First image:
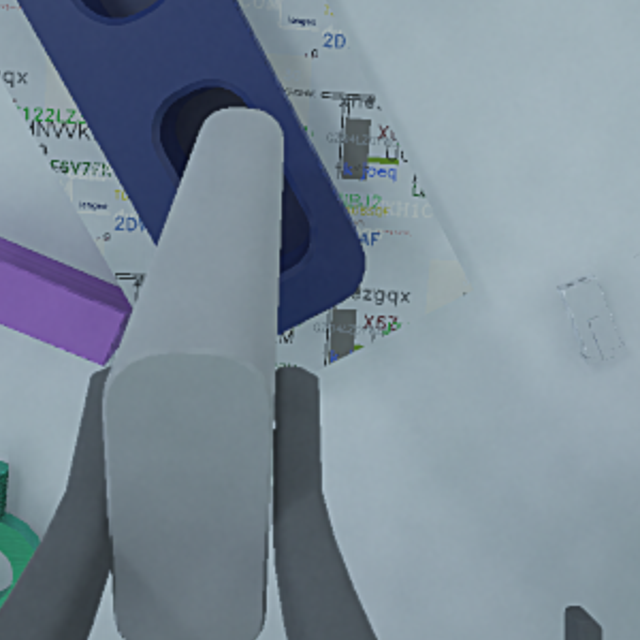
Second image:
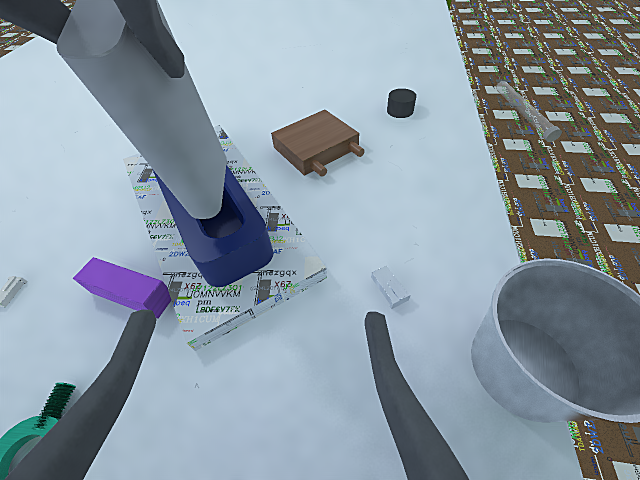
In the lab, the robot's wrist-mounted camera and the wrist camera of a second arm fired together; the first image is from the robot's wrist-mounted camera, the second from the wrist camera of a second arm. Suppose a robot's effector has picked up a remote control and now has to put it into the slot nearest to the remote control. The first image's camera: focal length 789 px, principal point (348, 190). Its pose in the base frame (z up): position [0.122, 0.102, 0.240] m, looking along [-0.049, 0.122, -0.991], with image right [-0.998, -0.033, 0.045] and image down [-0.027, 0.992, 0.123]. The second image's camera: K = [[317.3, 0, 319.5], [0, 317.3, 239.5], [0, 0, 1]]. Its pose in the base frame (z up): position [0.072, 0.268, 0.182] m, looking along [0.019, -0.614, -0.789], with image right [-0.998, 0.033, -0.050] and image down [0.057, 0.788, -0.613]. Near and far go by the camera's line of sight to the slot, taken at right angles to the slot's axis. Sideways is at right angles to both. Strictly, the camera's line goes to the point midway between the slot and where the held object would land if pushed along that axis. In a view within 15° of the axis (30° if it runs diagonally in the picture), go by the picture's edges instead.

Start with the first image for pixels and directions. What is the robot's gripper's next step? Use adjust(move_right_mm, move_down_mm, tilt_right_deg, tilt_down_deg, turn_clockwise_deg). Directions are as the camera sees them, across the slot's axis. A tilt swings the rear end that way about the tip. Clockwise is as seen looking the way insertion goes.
adjust(-3.1, -2.2, -1, -14, -30)

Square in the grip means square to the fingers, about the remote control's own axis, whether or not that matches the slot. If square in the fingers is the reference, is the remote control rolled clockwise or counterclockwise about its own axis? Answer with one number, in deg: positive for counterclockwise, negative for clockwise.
0
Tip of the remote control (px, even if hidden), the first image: (240, 205)
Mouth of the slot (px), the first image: (235, 185)
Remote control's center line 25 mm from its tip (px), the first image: (232, 253)
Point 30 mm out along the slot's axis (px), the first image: (222, 201)
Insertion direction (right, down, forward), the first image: [-0.05, -0.12, 0.99]
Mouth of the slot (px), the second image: (214, 206)
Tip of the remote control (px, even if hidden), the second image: (208, 183)
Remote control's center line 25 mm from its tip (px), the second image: (191, 155)
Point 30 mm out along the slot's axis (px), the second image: (197, 168)
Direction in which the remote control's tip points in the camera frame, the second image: [0.01, 0.40, 0.92]
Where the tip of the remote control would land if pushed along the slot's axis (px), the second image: (219, 208)
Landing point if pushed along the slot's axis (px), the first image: (247, 194)
